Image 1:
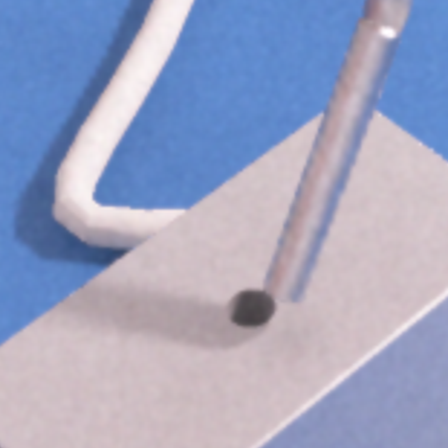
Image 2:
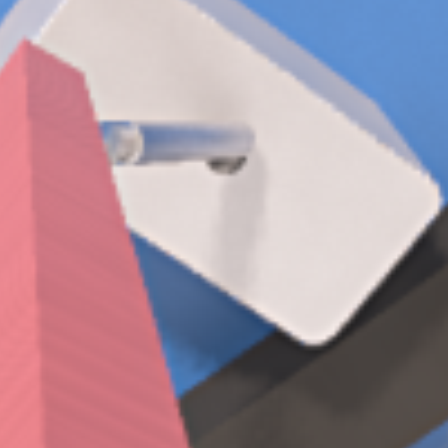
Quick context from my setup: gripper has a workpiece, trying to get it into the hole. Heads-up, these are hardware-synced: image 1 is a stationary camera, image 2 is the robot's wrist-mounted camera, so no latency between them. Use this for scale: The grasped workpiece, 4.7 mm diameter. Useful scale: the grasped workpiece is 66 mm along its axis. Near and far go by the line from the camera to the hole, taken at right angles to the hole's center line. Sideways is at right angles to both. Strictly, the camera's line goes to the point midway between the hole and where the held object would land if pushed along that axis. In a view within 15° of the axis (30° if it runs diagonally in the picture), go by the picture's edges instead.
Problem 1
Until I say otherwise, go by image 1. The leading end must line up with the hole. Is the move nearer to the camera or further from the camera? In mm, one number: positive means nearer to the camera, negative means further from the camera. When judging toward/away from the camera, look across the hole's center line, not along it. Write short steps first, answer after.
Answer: Image 1: leading end at [282, 296], hole at [251, 308]
Image 2: leading end at [239, 138], hole at [226, 156]
Let g be the gap along the axis, d the offset away from image 1's camera, and s the offset to the right in image 1
s ≈ 3.3 mm
In image 1 it looks 0.8 mm out along the axis: 0.64 g + 0.77 d - 0.01 s = 0.8
In image 2 it looks 2.3 mm across the axis (right is positive): -0.99 d + 0.1 s = 2.3
Solving: g = 3.7 mm, d = -2.0 mm
Answer: -2.0

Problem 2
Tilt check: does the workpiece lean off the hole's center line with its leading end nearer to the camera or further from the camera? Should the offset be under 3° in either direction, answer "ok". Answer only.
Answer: nearer

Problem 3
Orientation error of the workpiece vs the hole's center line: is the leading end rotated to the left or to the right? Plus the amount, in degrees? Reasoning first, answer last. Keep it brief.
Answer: Leading end at [282, 296]
30 mm back along its center line: [383, 18]
If it were straight, that would be at [263, 84]
The difference has a component of 130.8 px to the right
At about 10.48 px/mm, that's 130.8 / 10.48 = 12.5 mm
Its tail end leans asin(12.5 / 30) = 25° that way, so its leading end points to the left
Answer: left, 25°
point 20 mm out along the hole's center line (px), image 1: [237, 173]
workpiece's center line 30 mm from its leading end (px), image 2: [118, 143]
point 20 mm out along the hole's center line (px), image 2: [250, 220]
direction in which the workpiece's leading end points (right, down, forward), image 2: [0.57, -0.01, 0.82]
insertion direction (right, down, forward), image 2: [0.03, -0.33, 0.94]
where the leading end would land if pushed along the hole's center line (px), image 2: [234, 128]
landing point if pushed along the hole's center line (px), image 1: [284, 319]
